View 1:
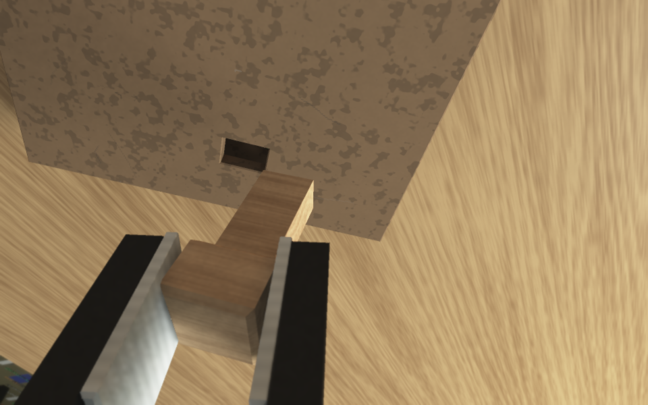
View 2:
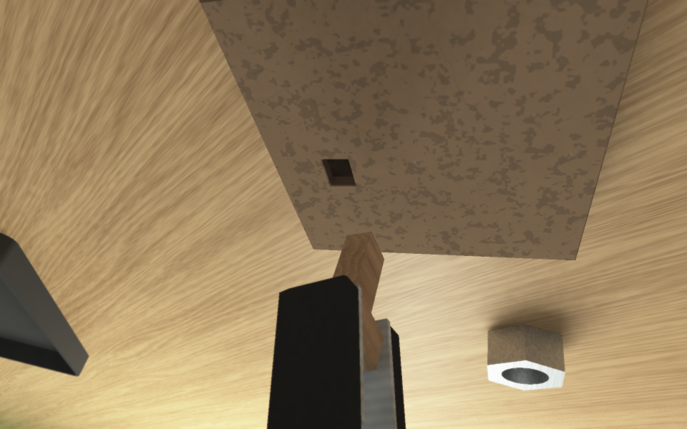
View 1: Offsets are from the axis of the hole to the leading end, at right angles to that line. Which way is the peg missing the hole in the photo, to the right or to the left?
It's missing it to the right.
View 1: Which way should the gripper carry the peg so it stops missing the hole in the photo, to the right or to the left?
It should carry it to the left.
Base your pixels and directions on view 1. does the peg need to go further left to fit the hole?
yes
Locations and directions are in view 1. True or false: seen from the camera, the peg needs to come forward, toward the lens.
False
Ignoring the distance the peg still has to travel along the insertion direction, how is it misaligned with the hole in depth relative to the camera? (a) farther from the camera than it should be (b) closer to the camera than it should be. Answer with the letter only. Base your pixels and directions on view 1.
b
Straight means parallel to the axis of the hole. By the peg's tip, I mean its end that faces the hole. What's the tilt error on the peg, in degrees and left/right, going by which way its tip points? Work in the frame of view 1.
12° right
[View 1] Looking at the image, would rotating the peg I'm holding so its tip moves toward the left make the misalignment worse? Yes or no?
No
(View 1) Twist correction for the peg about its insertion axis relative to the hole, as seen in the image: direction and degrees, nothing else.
clockwise 13°
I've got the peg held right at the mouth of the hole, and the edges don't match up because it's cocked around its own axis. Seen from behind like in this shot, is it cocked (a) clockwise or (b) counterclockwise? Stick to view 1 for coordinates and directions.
b
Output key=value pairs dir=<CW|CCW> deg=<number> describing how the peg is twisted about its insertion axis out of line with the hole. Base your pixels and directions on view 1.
dir=CCW deg=13
